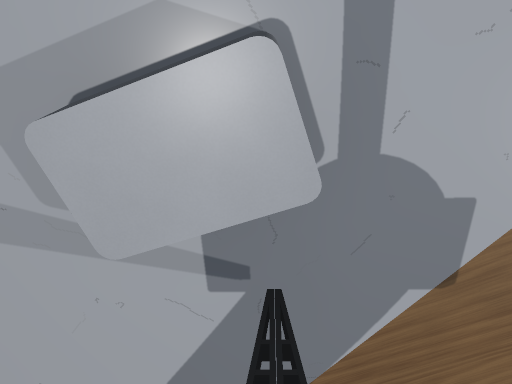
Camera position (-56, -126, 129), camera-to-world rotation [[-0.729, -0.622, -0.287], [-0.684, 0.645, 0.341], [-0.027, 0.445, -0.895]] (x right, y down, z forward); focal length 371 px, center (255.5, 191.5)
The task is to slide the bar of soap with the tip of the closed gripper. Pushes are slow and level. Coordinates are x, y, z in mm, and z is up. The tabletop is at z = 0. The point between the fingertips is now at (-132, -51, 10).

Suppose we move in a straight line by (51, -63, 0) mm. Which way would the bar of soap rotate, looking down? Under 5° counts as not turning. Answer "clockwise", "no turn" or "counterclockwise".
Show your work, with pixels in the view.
The push goes from (274, 295) to (298, 99).
In the view, it goes mostly up.
The center of mass is at (183, 150).
The push's line passes right of the center of mass.
Pushing up, right of the center of mass, turns it counterclockwise.
Answer: counterclockwise
